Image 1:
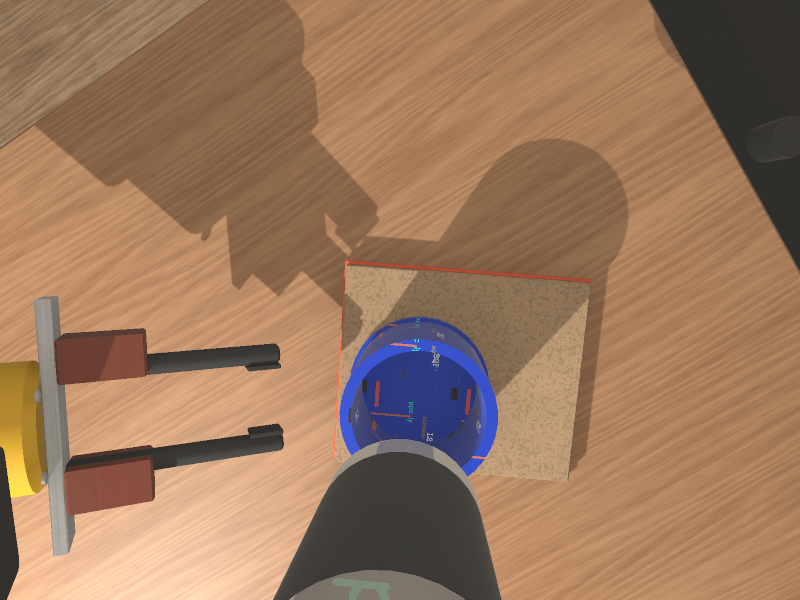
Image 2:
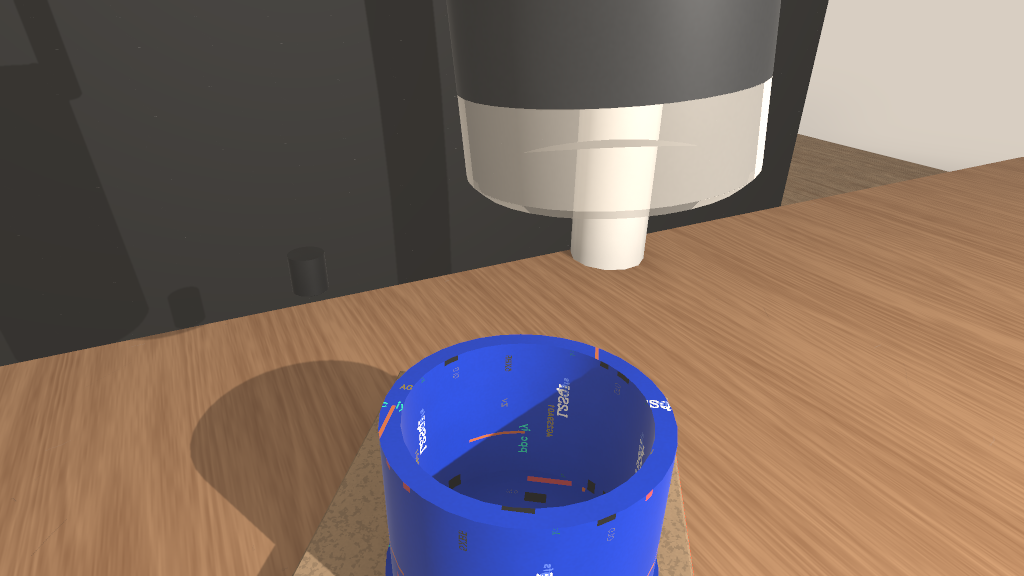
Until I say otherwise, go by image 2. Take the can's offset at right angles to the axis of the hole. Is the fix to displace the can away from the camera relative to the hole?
Yes
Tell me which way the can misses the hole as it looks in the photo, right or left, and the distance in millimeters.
Right, 14.2 millimeters
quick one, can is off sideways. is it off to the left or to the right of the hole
to the right
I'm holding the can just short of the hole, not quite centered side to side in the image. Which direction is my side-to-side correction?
Leftward.
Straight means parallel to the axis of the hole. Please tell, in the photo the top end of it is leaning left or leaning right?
left
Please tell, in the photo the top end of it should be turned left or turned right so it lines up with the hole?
right
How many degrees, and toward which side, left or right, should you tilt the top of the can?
6 degrees, right
